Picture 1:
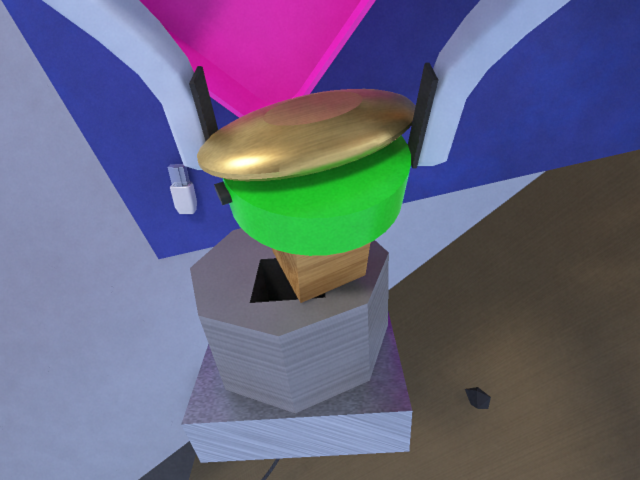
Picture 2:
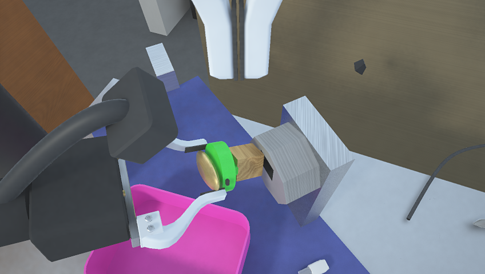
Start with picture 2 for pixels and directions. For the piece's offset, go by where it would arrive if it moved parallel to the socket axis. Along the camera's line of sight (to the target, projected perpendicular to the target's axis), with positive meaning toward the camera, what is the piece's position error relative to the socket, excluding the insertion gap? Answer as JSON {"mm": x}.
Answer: {"mm": -4}
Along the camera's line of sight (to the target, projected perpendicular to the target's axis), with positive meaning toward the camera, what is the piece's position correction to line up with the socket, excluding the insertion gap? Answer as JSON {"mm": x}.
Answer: {"mm": 4}
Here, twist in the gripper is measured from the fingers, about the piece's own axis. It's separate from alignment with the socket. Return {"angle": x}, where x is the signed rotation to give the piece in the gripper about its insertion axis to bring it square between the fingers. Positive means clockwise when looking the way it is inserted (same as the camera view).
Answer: {"angle": 25.6}
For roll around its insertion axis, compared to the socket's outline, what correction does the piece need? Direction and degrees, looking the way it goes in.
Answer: Clockwise 25.6°
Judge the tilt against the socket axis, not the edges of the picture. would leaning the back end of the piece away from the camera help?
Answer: yes
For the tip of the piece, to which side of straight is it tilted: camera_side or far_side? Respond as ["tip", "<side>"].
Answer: ["tip", "far_side"]
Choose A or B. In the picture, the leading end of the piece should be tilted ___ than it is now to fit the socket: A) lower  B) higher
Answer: B
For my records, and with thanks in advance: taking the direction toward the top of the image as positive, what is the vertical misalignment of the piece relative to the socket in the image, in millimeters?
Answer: +10 mm
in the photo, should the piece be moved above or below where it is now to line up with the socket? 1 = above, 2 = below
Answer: 2
